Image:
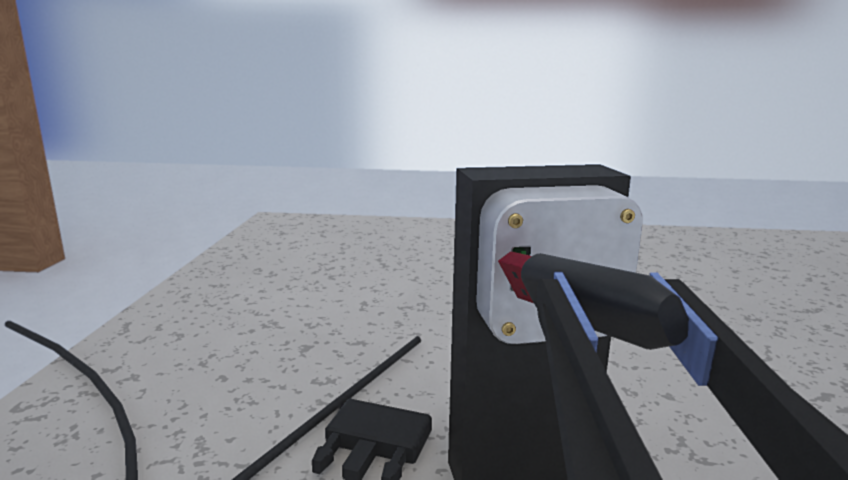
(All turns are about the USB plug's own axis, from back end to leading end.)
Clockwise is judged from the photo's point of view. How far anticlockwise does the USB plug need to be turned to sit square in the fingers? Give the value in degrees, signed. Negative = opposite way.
-31
